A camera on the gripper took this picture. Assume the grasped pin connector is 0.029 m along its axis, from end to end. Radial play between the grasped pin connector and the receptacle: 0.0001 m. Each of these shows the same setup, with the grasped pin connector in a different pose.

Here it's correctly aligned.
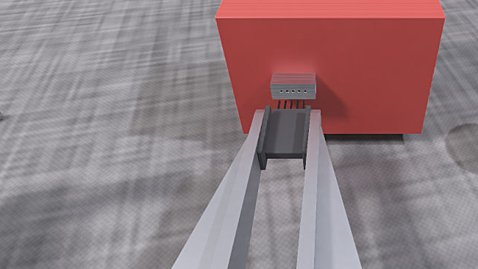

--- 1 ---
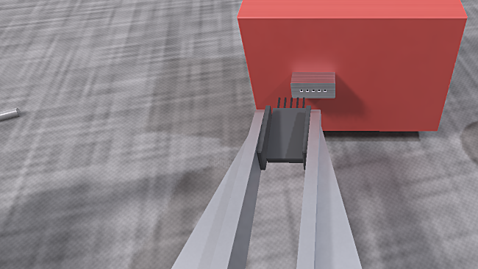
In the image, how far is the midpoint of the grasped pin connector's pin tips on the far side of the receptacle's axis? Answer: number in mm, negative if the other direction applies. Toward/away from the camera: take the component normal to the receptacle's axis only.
-0.9

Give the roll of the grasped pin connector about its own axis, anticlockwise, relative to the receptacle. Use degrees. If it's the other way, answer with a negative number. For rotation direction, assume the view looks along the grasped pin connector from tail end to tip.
0

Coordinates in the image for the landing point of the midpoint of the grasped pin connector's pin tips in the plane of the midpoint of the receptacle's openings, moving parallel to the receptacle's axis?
(293, 87)

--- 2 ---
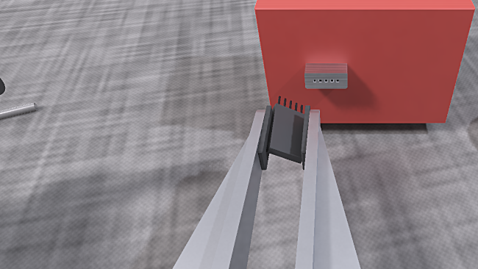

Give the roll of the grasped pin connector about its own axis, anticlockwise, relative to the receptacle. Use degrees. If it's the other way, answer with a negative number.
-30

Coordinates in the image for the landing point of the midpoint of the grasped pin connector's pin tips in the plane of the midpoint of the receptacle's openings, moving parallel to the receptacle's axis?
(293, 79)

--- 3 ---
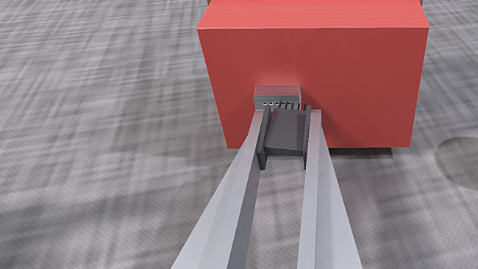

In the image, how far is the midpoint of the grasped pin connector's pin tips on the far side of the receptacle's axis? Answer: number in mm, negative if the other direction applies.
-1.8

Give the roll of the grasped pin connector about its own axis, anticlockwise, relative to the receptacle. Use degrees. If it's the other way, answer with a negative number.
-7

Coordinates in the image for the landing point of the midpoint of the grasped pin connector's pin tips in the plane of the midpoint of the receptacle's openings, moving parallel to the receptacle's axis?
(293, 102)

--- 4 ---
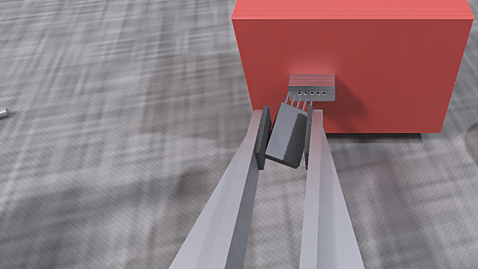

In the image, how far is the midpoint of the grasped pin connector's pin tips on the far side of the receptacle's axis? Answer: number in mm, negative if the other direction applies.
+1.4

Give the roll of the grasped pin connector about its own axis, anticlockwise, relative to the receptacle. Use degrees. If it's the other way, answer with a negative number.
-27

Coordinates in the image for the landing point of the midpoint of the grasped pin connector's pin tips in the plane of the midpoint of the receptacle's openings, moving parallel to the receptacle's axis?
(300, 94)

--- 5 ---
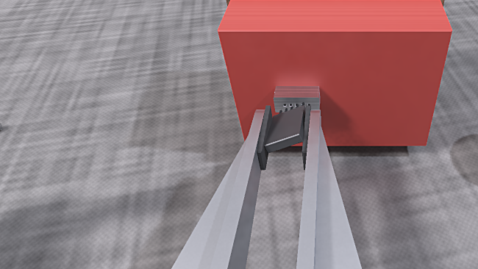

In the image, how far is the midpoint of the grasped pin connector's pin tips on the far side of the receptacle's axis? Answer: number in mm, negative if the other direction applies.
+0.6

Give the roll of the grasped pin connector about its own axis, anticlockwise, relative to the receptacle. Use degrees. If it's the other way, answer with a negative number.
+21

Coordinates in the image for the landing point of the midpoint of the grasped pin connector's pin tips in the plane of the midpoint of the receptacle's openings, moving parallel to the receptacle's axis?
(292, 105)

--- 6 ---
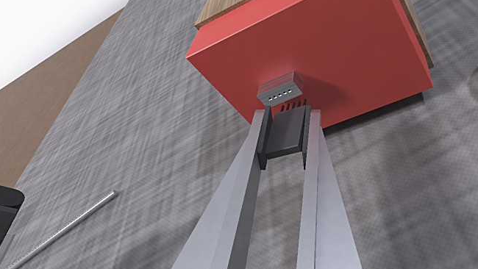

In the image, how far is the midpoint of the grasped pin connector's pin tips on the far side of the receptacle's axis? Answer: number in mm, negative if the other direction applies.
-5.3

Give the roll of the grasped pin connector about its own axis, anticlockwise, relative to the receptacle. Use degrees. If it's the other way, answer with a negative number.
-7

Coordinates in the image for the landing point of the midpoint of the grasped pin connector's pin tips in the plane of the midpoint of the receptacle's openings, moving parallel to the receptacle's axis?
(296, 88)

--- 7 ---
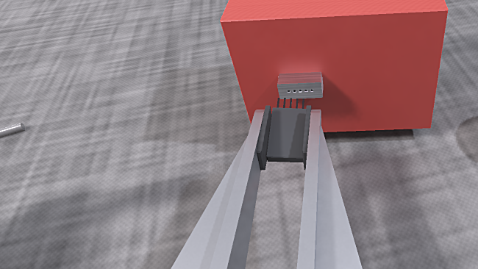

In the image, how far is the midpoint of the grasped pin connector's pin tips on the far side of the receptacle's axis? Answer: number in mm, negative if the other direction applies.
-1.7

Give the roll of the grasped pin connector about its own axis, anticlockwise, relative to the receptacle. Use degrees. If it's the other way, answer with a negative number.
-7

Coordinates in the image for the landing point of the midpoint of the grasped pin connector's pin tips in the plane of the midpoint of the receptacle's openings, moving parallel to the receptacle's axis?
(292, 86)
